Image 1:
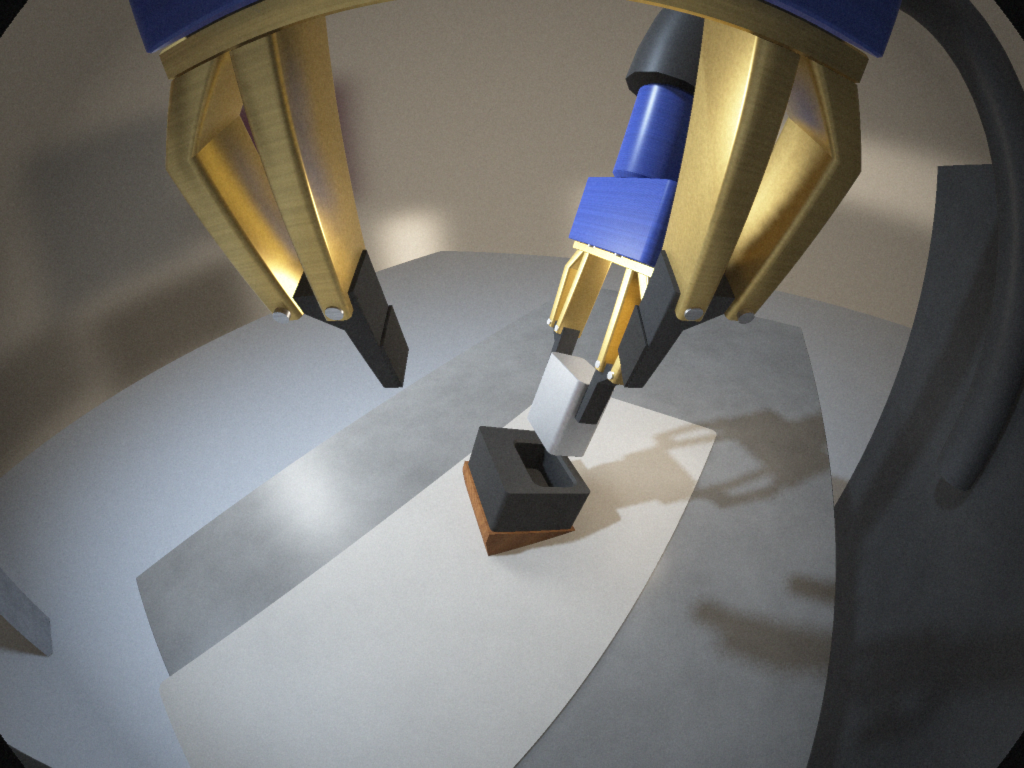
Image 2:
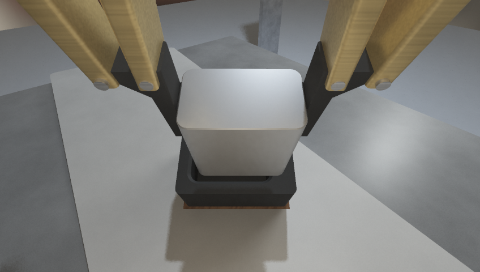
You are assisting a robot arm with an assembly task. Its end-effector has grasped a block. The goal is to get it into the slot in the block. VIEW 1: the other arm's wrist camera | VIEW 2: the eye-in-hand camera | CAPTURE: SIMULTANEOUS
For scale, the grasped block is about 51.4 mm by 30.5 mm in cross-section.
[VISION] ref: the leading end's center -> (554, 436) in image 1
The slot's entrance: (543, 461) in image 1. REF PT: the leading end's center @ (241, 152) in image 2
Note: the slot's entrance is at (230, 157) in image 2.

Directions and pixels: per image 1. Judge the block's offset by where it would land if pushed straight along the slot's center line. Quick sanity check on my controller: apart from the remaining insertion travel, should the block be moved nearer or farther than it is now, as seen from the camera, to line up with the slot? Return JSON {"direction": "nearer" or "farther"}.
{"direction": "nearer"}
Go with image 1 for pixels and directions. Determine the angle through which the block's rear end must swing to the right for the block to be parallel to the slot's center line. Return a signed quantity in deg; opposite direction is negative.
-1
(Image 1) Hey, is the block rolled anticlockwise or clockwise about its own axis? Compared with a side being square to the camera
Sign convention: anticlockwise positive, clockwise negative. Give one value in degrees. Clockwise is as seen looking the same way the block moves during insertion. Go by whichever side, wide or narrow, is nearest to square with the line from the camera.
35
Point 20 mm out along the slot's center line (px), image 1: (552, 440)
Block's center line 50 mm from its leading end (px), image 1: (578, 377)
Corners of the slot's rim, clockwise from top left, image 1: (513, 439), (549, 442), (577, 485), (536, 485)
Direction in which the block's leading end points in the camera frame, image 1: [-0.30, 0.87, 0.38]
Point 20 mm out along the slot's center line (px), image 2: (229, 144)
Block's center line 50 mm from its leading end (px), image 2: (241, 105)
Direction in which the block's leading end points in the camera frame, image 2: [0.00, 0.46, 0.89]
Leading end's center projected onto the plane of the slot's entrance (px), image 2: (240, 163)
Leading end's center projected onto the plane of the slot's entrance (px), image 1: (545, 456)
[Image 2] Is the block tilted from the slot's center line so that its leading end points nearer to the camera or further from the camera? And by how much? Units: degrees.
Further, 1°
